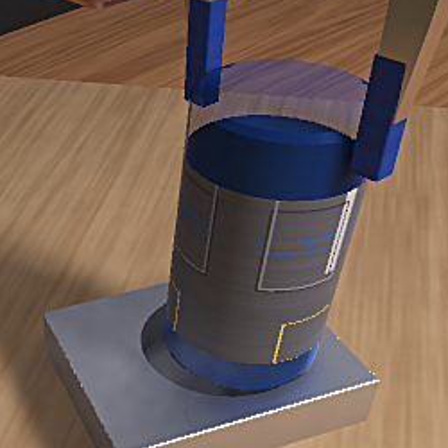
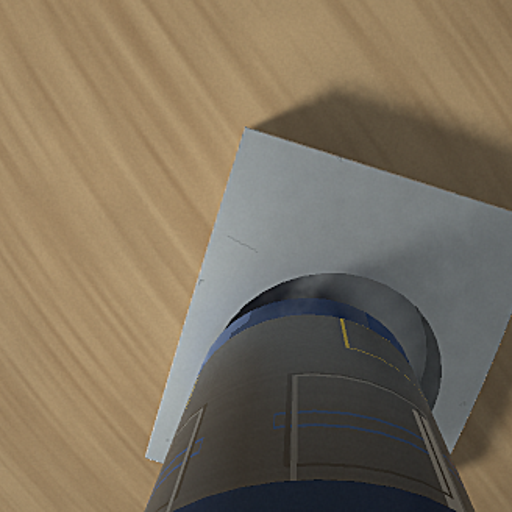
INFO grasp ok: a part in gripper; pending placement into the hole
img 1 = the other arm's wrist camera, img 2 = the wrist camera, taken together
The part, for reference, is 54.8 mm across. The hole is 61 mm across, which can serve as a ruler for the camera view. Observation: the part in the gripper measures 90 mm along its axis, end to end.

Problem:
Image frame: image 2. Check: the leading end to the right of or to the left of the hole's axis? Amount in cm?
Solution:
left, 0.58 cm
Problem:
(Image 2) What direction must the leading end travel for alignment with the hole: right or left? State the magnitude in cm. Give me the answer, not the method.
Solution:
right, 0.58 cm
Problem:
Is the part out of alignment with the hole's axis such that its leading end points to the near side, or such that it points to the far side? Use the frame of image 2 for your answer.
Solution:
near side
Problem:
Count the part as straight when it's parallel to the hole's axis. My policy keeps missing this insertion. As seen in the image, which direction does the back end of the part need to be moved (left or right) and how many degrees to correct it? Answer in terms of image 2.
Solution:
Right, 2 degrees
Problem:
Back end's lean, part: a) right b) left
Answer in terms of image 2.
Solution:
b
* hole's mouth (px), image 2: (327, 384)
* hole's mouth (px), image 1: (223, 339)
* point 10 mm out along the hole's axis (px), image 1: (225, 318)
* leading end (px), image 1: (238, 342)
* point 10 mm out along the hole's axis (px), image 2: (330, 402)
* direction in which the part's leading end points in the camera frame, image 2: [0.04, -0.04, 1.00]
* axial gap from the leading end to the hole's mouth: 0.15 cm
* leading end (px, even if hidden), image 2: (305, 393)
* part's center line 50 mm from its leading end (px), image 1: (262, 220)
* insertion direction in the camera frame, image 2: [0.00, 0.00, 1.00]
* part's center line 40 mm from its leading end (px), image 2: (307, 488)
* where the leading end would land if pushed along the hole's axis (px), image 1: (237, 345)
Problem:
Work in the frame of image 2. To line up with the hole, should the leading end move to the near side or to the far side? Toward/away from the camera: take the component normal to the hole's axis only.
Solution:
near side
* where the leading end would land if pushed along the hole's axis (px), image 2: (305, 391)
